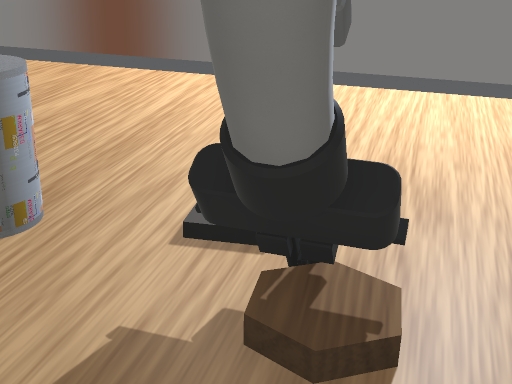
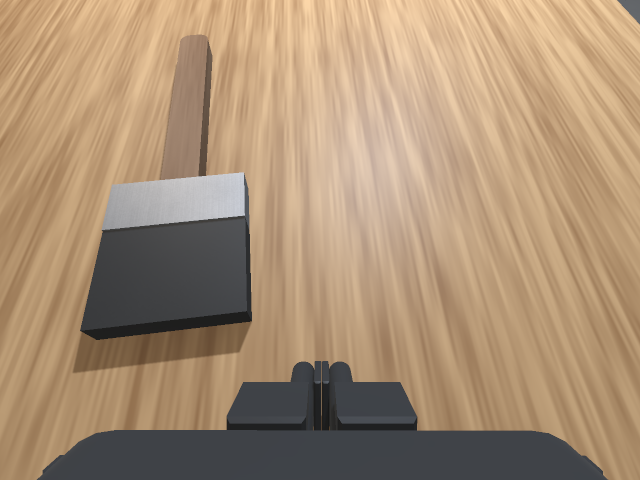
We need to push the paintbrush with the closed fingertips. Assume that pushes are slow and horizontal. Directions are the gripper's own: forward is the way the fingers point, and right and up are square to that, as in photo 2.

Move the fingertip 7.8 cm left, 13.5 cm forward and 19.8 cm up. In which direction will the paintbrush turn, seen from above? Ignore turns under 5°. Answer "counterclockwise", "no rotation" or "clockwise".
no rotation

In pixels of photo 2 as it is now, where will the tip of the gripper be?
(210, 23)

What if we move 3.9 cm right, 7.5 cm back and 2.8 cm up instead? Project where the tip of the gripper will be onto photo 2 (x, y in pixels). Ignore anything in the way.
(590, 428)
